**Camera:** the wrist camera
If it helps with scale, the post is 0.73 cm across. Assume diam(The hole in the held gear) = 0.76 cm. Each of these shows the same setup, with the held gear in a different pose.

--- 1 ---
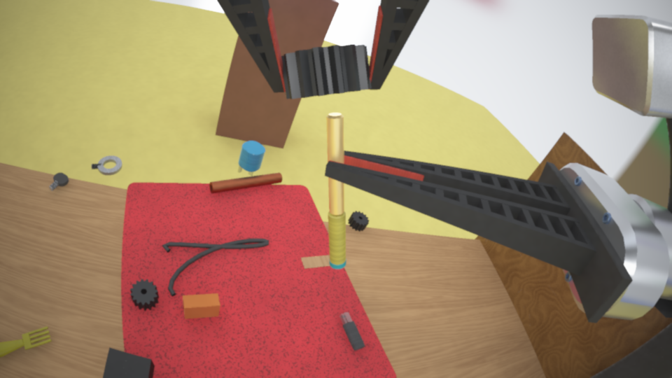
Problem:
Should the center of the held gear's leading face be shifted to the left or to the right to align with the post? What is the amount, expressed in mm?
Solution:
Right, 2 mm
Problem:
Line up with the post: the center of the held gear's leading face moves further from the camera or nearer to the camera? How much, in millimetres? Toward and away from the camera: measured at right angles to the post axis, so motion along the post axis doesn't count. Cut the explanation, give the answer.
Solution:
Further, 1 mm
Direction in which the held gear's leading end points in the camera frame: [0.12, 0.93, 0.35]

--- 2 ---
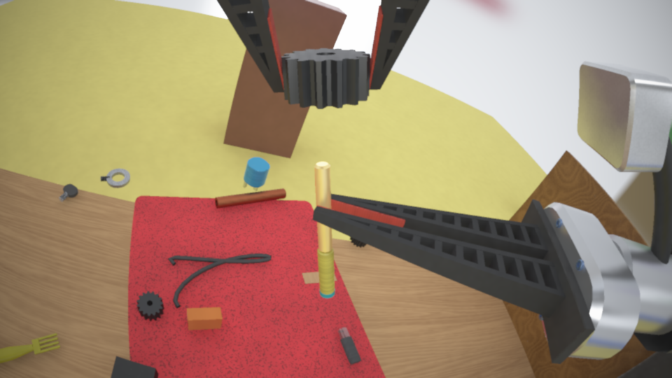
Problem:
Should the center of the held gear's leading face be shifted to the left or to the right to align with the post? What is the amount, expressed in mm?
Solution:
Left, 3 mm
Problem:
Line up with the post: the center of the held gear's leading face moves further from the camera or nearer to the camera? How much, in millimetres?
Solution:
Further, 2 mm
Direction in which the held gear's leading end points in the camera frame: [0.01, 0.83, 0.56]

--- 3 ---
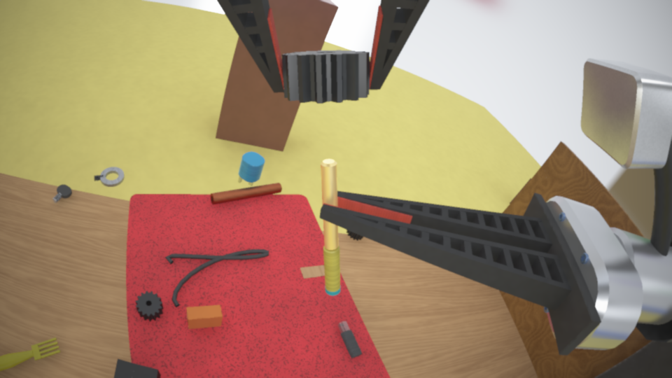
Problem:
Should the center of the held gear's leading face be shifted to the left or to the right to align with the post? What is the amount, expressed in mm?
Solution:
0 mm
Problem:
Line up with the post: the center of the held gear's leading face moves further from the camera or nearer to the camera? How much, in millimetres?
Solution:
0 mm
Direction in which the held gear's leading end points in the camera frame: [0.02, 0.88, 0.47]

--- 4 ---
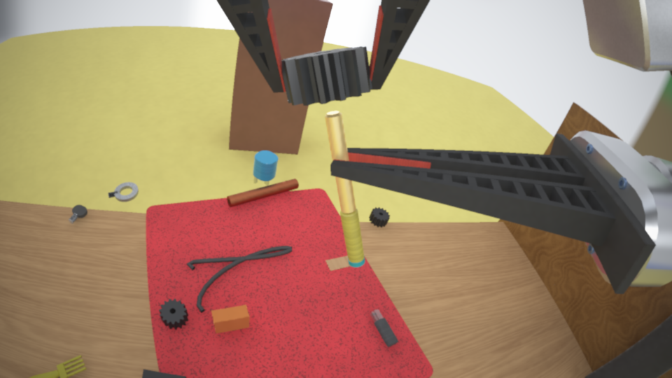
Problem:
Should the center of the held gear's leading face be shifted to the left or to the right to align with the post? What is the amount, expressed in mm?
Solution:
0 mm
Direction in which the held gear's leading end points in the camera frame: [0.16, 0.87, 0.47]

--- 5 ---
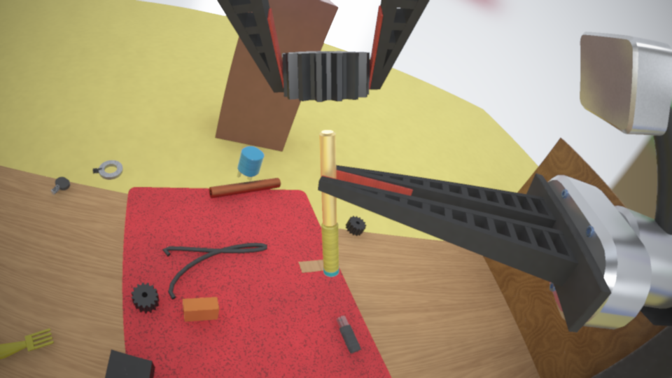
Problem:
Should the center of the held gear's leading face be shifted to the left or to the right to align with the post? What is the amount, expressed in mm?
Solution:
0 mm
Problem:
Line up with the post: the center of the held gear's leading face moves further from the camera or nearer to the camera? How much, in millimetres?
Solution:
Further, 4 mm
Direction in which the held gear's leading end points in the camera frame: [0.00, 0.89, 0.45]
